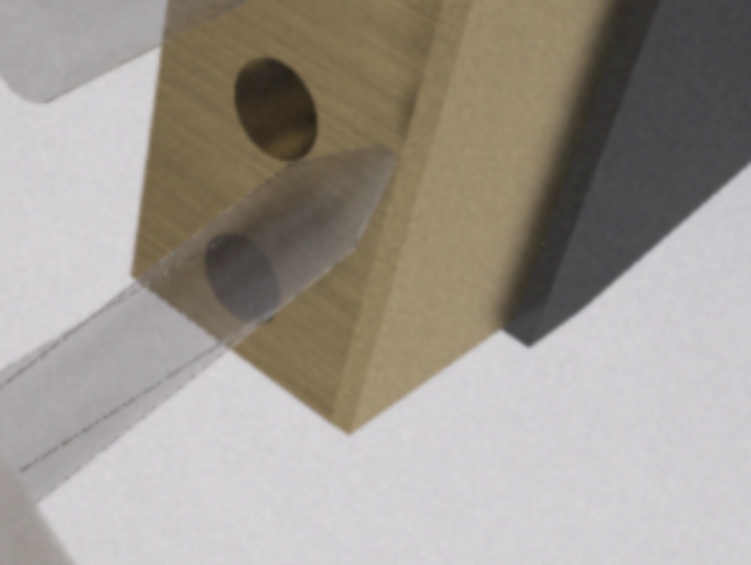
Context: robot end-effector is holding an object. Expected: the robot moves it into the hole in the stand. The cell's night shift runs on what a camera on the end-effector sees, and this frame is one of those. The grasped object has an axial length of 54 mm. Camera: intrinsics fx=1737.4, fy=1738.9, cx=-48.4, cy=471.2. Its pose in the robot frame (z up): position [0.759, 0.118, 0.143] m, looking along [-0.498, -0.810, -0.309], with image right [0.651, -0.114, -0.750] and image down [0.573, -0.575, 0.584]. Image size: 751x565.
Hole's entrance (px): (275, 110)
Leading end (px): (385, 155)
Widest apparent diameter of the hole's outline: 111 px
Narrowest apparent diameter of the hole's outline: 76 px
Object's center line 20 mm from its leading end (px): (193, 306)
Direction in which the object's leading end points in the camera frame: [0.76, -0.60, 0.26]
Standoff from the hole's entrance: 3.9 mm
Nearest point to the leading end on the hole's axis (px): (243, 127)
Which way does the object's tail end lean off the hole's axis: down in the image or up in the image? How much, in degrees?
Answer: Down, 7°
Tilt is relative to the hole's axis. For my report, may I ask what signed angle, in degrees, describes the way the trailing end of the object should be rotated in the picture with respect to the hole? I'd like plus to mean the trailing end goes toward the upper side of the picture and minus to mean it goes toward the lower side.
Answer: +7°
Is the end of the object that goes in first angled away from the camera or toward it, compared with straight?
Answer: toward
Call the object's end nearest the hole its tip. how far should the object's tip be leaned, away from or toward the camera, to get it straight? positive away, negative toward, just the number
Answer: +11°
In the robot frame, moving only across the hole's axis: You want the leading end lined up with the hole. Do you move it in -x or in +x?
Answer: -x
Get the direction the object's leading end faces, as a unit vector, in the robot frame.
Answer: [0.03, 0.05, -1.00]
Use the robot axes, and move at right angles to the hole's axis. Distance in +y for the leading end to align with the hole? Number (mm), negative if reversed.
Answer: -5.2
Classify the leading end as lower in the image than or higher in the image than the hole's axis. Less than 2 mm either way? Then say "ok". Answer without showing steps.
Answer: Lower
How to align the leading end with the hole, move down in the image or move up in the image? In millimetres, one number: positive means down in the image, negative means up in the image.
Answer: -7.5
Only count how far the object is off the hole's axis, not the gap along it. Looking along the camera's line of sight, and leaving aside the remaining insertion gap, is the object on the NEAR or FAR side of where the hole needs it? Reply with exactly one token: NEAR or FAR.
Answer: NEAR
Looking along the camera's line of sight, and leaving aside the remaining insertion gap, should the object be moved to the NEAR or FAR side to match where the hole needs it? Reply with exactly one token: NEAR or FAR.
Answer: FAR
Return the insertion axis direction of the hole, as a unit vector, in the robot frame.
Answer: [0.00, -0.18, -0.98]
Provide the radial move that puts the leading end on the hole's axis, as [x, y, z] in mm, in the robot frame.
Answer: [-13.6, -5.2, 1.0]
